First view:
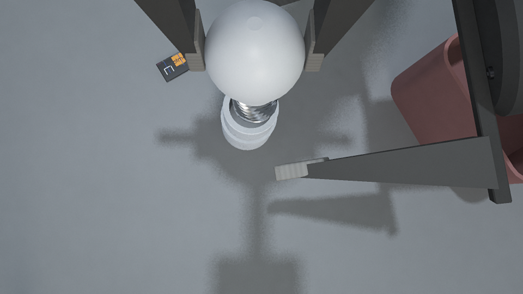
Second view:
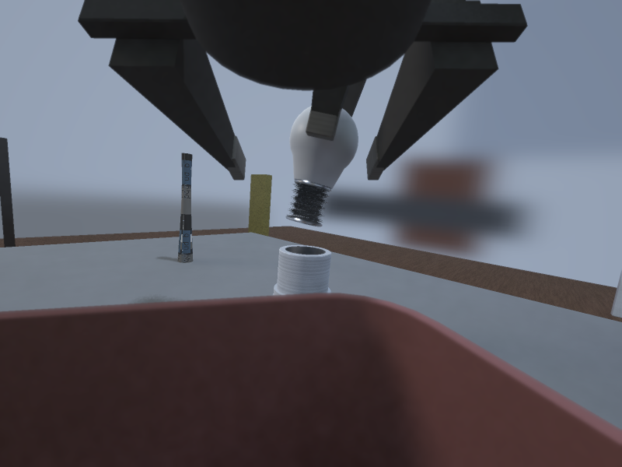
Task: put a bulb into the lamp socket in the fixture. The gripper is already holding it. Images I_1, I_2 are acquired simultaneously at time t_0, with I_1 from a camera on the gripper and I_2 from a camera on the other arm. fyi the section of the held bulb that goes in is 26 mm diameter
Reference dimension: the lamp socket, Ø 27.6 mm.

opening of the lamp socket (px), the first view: (251, 106)
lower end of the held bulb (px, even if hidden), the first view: (254, 103)
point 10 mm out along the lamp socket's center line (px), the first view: (251, 102)
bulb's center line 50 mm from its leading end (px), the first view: (254, 58)
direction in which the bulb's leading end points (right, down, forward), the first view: [-0.02, 0.29, 0.96]
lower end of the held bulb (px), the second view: (303, 222)
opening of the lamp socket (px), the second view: (305, 250)
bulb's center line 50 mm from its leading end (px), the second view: (322, 147)
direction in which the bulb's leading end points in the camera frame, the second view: [-0.24, 0.97, 0.10]
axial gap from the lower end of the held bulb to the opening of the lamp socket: 18.8 mm
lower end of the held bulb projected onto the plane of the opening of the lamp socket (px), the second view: (301, 250)
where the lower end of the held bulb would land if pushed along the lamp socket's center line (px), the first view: (253, 110)
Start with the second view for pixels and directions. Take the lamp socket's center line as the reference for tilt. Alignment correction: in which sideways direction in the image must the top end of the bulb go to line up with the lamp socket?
Left
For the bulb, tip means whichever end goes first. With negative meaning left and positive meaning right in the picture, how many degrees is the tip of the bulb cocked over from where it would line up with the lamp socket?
-10°
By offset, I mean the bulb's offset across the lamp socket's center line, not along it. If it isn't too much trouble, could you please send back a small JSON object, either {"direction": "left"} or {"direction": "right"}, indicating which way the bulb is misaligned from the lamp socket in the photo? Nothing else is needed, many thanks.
{"direction": "left"}
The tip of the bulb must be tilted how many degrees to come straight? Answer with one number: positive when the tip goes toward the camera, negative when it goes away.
-2°
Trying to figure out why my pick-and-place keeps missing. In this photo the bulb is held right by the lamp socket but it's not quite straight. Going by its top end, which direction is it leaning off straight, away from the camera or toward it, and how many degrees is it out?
Away from the camera, 2°
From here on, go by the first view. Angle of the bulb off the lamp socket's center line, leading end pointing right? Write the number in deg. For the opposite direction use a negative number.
4
